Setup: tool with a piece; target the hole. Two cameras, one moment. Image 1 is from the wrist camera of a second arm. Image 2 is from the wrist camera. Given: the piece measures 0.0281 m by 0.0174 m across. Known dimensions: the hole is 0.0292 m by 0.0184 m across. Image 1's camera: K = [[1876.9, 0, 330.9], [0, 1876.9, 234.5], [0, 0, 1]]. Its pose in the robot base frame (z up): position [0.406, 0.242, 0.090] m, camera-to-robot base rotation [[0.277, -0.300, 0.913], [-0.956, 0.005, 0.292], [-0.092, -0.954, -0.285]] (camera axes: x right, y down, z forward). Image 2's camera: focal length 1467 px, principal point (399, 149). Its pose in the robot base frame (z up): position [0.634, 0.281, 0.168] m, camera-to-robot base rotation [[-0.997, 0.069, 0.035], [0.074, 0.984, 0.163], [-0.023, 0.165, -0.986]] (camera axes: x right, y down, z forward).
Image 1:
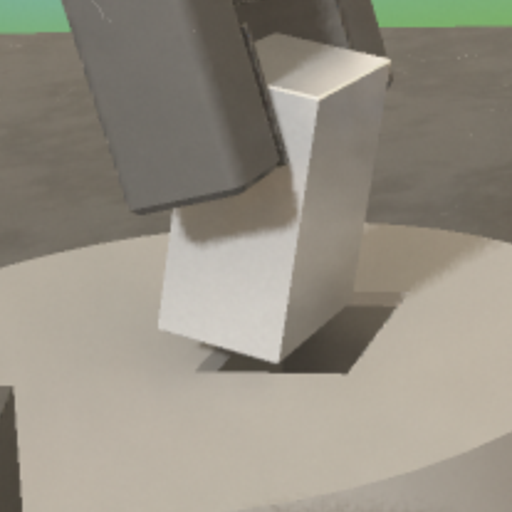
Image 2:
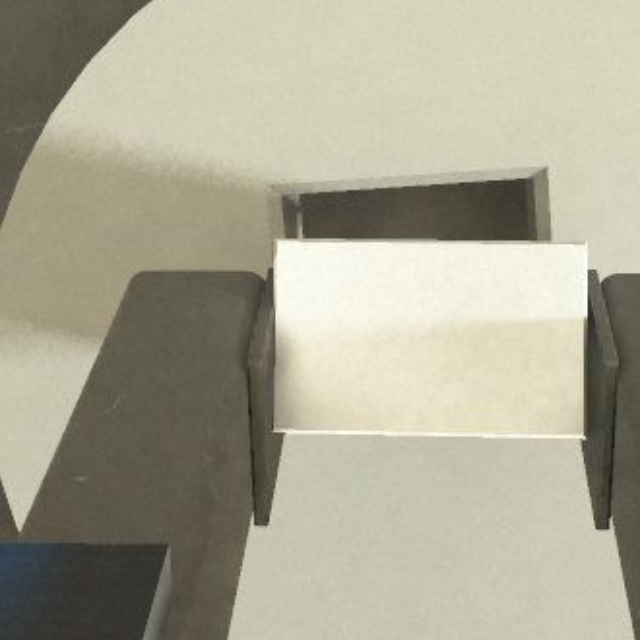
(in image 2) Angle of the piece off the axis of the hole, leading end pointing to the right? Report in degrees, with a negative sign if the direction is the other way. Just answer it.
3

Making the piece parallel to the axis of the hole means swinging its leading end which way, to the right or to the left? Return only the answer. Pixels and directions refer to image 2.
left

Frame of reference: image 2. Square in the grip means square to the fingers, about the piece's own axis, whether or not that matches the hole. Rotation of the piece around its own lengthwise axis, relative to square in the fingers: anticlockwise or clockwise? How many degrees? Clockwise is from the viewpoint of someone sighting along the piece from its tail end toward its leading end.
0°

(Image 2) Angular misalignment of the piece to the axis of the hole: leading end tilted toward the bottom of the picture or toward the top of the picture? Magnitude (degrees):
14° down

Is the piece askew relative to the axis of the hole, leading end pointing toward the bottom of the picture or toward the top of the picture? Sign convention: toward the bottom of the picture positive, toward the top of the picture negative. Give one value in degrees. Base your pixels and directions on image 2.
14

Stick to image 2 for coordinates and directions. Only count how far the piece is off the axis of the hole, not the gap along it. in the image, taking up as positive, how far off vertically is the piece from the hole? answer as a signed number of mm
-5.4 mm

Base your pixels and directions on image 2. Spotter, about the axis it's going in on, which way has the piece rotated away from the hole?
Clockwise

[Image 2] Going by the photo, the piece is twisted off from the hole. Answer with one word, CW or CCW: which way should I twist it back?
CCW

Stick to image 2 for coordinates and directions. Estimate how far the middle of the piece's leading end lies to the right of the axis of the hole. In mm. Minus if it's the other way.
3.7

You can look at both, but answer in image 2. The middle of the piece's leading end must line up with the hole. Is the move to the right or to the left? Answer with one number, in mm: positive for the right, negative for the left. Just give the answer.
-3.7
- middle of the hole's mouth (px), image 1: (306, 330)
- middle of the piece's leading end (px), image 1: (258, 316)
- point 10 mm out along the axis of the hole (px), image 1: (299, 261)
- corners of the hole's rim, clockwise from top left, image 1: (275, 295), (396, 295), (341, 369), (208, 367)
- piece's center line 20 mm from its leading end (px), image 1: (278, 178)
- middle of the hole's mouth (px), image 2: (412, 267)
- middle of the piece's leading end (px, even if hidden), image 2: (444, 320)
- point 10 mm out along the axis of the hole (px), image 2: (411, 289)
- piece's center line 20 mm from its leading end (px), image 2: (436, 329)
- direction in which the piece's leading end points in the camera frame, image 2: [0.07, 0.07, 0.99]
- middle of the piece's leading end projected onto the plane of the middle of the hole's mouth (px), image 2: (444, 312)
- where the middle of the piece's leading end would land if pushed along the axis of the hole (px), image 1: (260, 337)
